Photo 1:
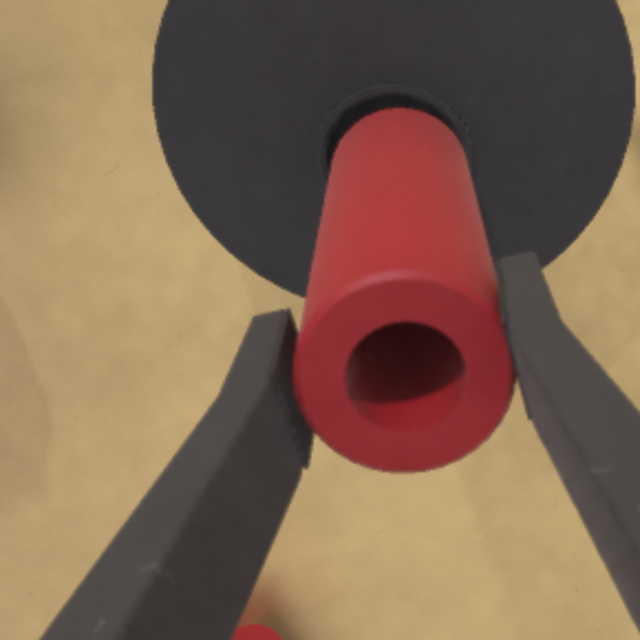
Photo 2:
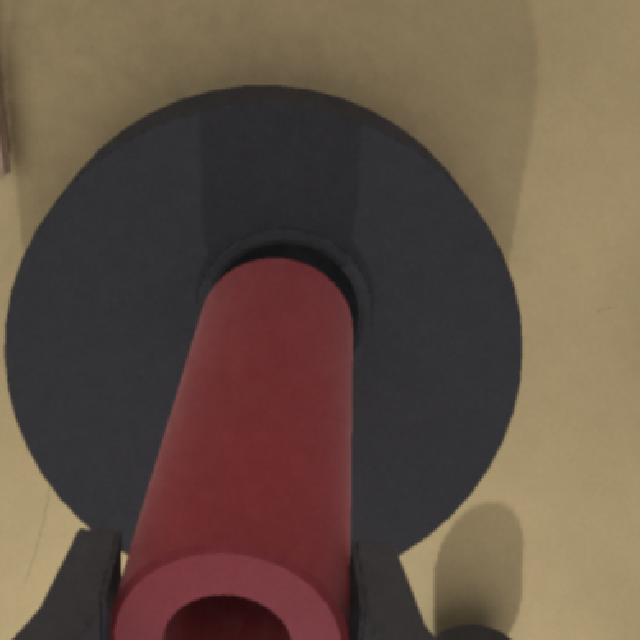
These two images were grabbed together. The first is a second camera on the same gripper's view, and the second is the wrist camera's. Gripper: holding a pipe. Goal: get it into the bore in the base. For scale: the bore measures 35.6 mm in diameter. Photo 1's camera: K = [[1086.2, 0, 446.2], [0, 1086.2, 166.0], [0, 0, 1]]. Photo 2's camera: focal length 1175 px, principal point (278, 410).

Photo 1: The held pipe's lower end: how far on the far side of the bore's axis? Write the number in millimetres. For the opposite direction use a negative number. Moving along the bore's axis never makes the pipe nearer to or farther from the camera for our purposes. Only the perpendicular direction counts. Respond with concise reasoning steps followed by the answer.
Photo 1: tip at (399, 175), bore at (393, 161)
Photo 2: tip at (276, 330), bore at (284, 317)
Let g be the gap along the axis, d the offset away from photo 1's camera, and s the offset to the right in photo 1
s ≈ 1.9 mm
In photo 1 it looks 3.4 mm out along the axis: 0.38 g + 0.93 d - 0.01 s = 3.4
In photo 2 it looks 2.8 mm out along the axis: 0.3 g - 0.86 d - 0.41 s = 2.8
Solving: g = 10.3 mm, d = -0.6 mm
Answer: -0.6
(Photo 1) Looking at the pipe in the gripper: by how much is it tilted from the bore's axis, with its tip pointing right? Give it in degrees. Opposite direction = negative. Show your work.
Tip at (399, 175)
50 mm back along its center line: (401, 241)
If it were straight, that would be at (393, 265)
The difference has a component of 6.6 px right
At about 4.73 px/mm, that's 6.6 / 4.73 = 1.4 mm
Its back end leans asin(1.4 / 50) = 2° that way, so its tip points left
Answer: -2
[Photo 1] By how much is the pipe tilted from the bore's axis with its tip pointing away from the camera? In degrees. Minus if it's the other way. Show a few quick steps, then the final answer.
Tip at (399, 175)
50 mm back along its center line: (401, 241)
If it were straight, that would be at (393, 265)
The difference has a component of 24.6 px closer to the camera
At about 4.23 px/mm, that's 24.6 / 4.23 = 5.8 mm
Its back end leans asin(5.8 / 50) = 7° that way, so its tip points farther from the camera
Answer: 7
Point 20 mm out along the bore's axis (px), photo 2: (285, 345)
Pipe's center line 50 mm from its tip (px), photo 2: (259, 436)
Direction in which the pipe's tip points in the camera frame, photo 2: [0.06, -0.46, 0.88]
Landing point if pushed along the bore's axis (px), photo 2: (275, 316)
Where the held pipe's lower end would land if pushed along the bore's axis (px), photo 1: (400, 160)
